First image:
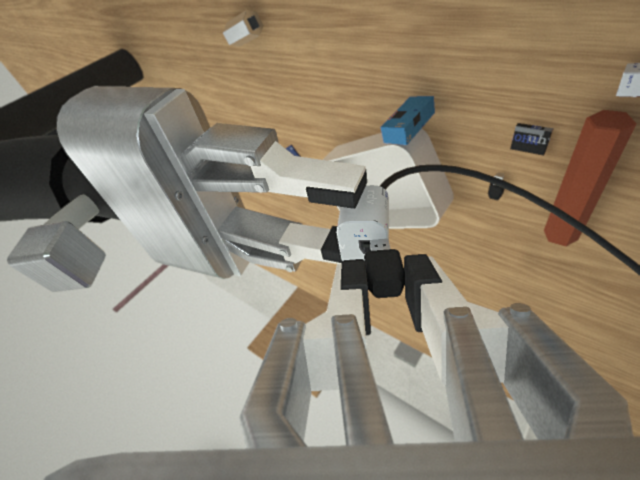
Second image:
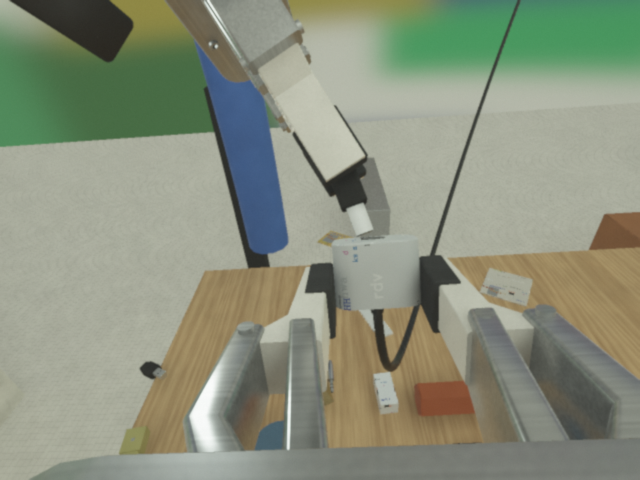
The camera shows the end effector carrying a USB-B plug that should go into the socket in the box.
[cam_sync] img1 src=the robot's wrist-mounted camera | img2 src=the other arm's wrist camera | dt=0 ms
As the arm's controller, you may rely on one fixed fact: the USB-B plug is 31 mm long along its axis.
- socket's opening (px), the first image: (370, 247)
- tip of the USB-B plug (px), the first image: (379, 245)
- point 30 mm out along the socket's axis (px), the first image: (365, 302)
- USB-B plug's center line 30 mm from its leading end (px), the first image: (386, 287)
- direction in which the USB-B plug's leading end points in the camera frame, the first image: [0.04, -0.52, 0.85]
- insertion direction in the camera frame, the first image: [0.14, -0.75, 0.65]
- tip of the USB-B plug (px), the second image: (365, 233)
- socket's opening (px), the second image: (372, 238)
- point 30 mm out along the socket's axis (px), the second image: (367, 161)
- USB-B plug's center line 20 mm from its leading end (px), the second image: (347, 188)
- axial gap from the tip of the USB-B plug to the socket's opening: 2 mm
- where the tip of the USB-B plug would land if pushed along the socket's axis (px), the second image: (365, 237)
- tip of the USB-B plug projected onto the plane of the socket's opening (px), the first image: (379, 243)
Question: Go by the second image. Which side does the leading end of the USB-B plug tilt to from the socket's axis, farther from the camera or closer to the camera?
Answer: closer
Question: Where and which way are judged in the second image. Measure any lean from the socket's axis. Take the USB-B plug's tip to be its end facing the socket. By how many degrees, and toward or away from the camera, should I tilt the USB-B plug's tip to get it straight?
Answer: 8 degrees, away from the camera.
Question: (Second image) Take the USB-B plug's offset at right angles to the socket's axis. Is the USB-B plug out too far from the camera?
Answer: Yes
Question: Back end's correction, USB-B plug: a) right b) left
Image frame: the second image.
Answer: a
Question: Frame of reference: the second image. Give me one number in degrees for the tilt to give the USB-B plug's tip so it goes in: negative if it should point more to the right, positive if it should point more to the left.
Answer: +17°
